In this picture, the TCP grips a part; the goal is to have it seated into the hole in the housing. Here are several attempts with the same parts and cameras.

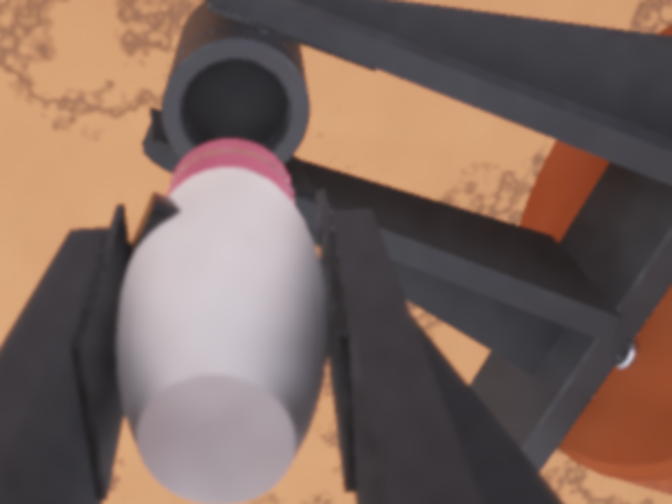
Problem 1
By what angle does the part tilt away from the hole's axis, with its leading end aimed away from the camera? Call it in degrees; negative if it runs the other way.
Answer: 0

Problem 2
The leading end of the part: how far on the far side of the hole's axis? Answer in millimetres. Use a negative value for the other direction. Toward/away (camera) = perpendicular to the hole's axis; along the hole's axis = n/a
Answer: 0.0
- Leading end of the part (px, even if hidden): (230, 195)

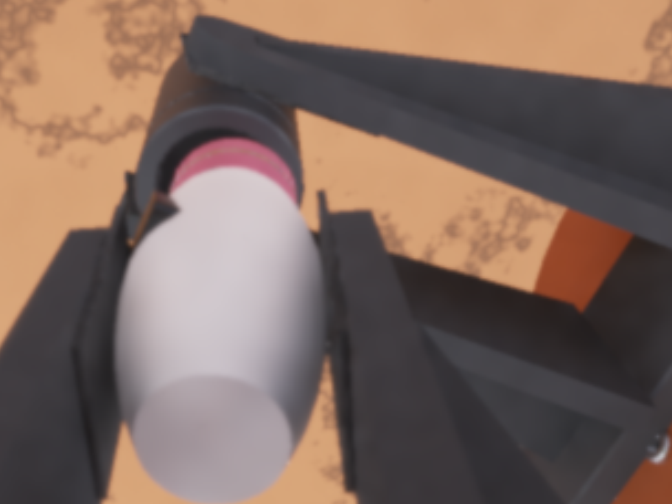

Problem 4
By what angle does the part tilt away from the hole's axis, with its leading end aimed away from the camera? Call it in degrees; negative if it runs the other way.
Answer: 0

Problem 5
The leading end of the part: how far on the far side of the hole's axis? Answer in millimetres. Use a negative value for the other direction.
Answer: -2.7
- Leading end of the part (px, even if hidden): (233, 195)

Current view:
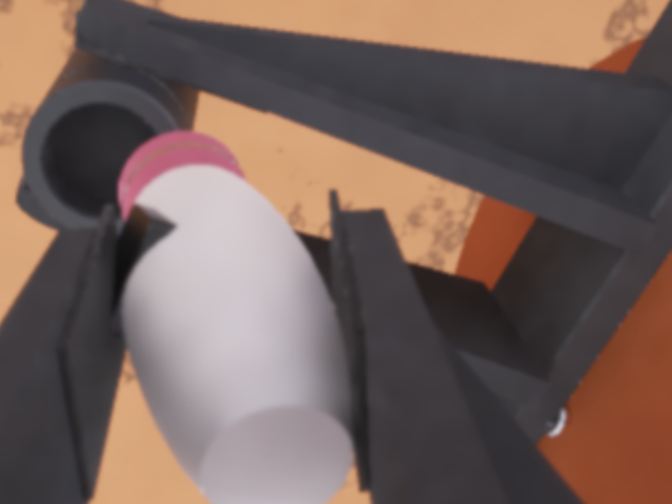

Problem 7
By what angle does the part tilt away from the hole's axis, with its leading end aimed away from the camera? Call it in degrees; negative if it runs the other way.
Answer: -1

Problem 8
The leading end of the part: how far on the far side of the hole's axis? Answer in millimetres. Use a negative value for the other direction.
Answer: -4.3
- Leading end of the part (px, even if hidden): (180, 185)

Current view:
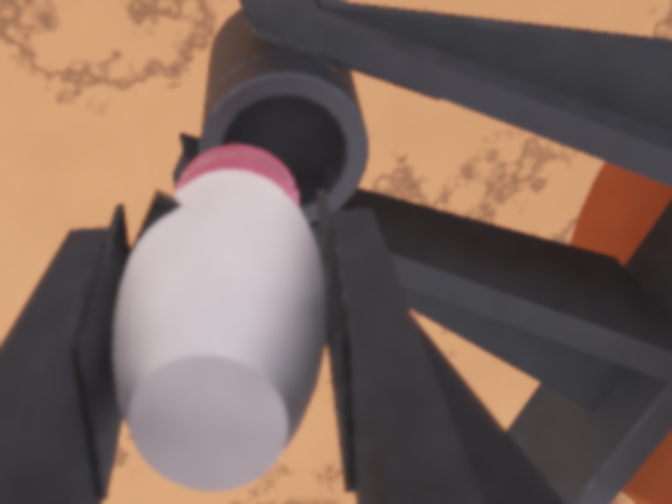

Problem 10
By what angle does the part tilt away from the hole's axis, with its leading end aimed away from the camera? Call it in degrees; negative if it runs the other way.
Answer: 7

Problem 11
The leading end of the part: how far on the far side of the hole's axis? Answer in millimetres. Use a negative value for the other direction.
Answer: 0.3
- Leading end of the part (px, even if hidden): (236, 202)

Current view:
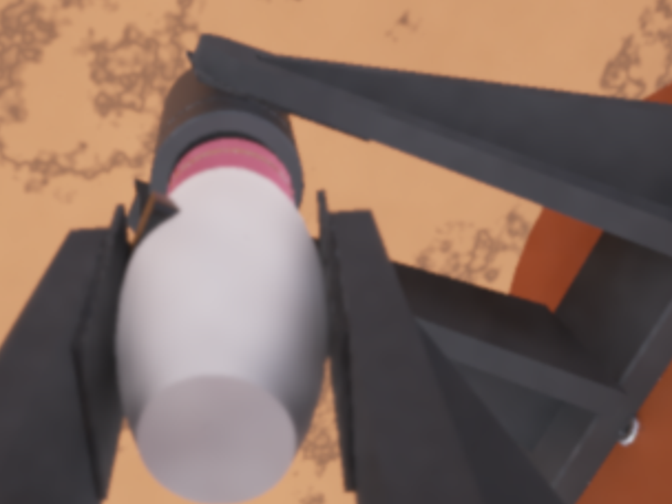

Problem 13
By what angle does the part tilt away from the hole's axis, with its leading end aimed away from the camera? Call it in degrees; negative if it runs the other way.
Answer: -3

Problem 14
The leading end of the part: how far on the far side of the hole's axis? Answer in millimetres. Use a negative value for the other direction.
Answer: -5.9
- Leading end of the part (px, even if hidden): (230, 195)

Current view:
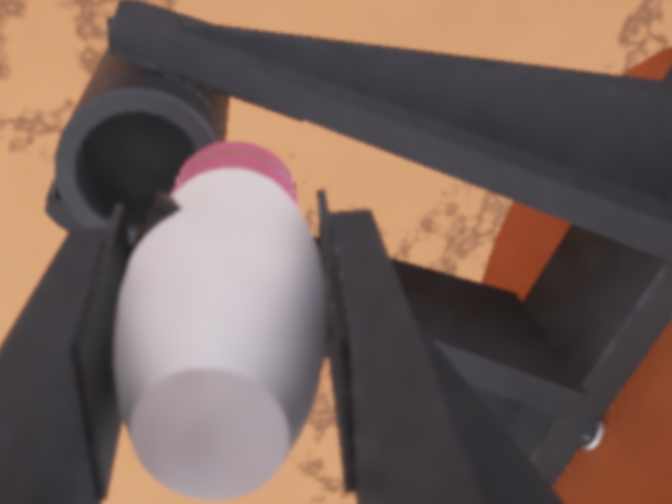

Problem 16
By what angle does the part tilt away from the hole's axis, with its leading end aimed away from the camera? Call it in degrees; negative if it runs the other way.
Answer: 1

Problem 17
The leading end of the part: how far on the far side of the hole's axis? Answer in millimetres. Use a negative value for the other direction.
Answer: -2.2
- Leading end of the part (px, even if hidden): (235, 197)

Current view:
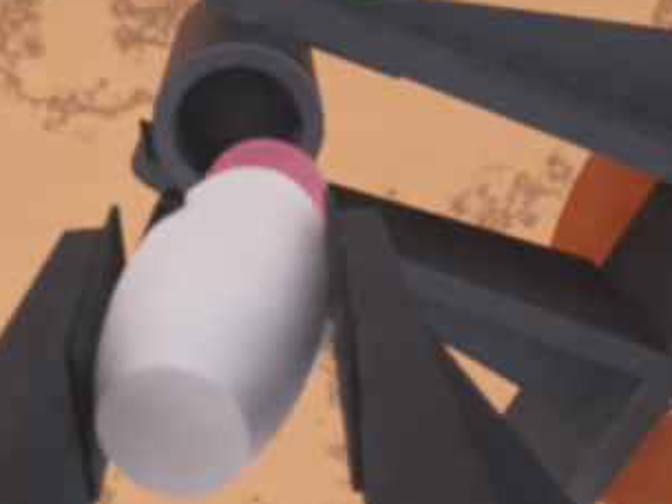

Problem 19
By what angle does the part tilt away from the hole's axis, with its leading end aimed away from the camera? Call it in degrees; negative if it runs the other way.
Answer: 1

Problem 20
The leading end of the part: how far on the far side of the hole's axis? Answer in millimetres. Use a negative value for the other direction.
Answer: 4.2
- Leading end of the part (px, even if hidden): (267, 196)

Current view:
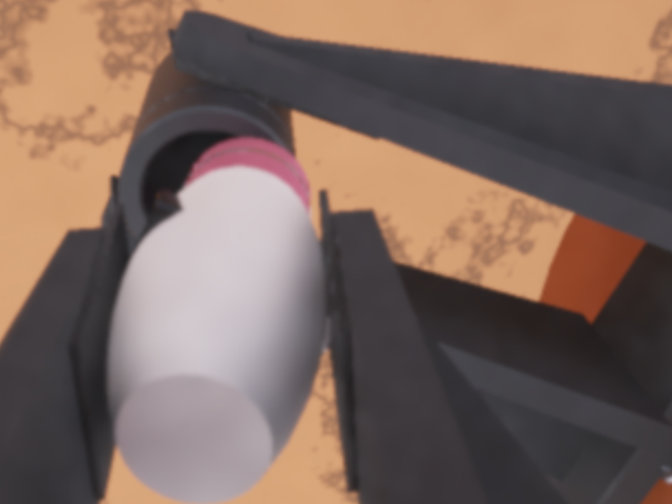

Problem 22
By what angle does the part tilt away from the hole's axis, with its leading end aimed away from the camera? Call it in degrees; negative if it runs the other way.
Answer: -1

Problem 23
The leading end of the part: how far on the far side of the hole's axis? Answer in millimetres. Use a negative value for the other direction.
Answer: -0.8
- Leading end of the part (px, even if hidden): (248, 194)
